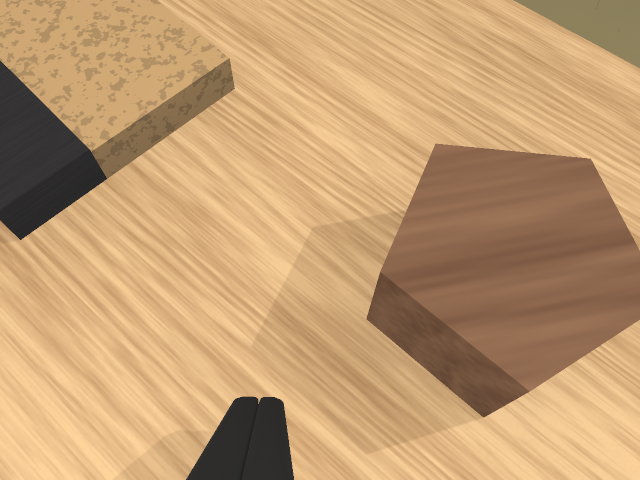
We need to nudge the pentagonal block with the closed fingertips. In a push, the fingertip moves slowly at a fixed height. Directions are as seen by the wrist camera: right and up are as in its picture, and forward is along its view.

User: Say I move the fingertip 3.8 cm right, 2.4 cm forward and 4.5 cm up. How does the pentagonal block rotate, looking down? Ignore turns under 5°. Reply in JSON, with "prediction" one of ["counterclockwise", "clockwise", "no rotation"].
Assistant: {"prediction": "clockwise"}
